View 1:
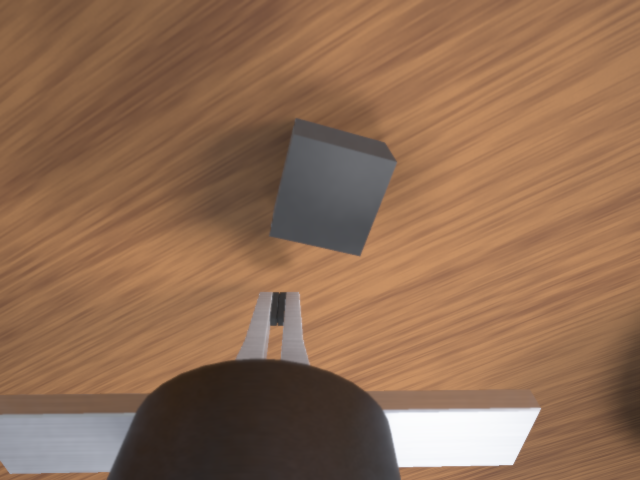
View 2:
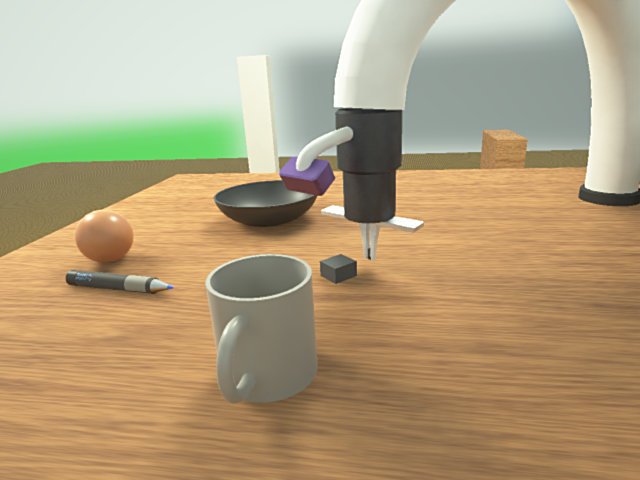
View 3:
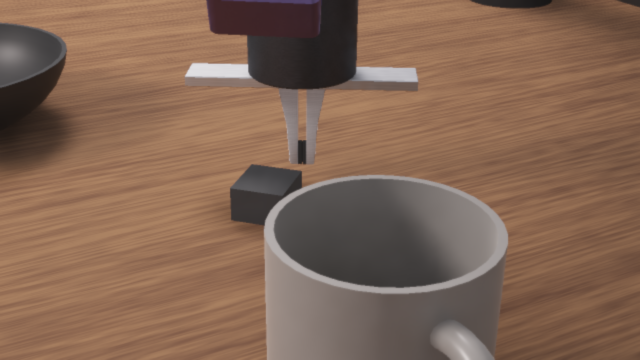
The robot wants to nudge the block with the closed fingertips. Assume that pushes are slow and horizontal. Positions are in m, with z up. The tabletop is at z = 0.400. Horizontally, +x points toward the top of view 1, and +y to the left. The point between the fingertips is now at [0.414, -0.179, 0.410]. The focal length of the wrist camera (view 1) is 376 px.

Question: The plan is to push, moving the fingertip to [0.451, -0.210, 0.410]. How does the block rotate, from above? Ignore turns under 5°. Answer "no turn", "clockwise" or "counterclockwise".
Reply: counterclockwise
